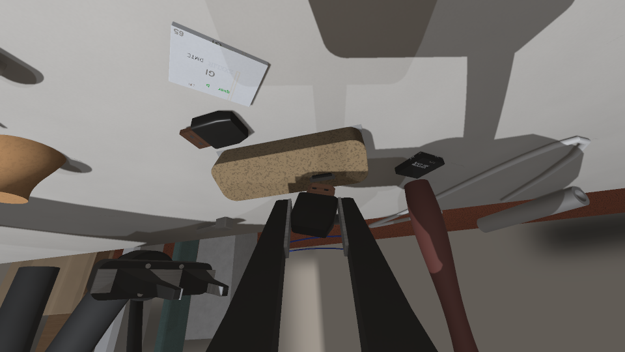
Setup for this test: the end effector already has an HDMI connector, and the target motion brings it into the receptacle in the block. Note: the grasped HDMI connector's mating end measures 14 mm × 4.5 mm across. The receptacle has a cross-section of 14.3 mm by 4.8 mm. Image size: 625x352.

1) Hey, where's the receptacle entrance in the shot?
[322, 177]
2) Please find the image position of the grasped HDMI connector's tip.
[322, 186]
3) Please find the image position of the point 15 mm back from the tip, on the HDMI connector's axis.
[315, 207]
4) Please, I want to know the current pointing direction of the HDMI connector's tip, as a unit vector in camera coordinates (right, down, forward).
[0.23, -0.63, 0.75]
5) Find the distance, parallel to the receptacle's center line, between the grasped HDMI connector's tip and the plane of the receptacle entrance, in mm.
8.2 mm
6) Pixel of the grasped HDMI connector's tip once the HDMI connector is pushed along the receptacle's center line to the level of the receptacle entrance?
[322, 177]
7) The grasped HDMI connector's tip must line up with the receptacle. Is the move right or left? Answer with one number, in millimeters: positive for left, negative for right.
0.0
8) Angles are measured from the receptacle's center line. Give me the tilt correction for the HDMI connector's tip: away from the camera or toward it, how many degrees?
Away from the camera, 3°
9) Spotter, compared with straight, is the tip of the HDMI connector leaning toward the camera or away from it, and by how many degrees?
Toward the camera, 3°
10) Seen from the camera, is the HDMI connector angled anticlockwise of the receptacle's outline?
No
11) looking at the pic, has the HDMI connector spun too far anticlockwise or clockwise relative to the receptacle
clockwise
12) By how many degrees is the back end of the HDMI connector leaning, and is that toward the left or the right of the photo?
12°, toward the left.
